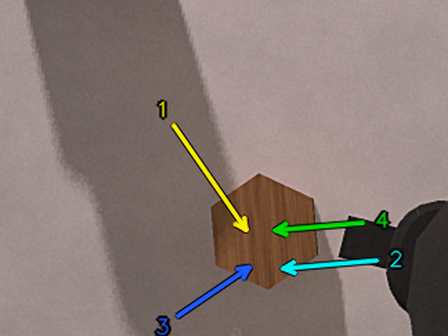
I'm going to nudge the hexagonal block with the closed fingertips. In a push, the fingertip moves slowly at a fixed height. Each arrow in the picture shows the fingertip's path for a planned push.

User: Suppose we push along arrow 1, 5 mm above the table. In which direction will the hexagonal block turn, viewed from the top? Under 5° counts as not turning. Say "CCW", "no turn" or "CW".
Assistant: CCW

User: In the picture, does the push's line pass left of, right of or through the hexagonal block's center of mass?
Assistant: Left of it

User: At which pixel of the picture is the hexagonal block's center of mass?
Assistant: (265, 231)

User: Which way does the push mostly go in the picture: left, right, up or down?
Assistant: down

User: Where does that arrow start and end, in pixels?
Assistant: From (173, 125) to (246, 229)
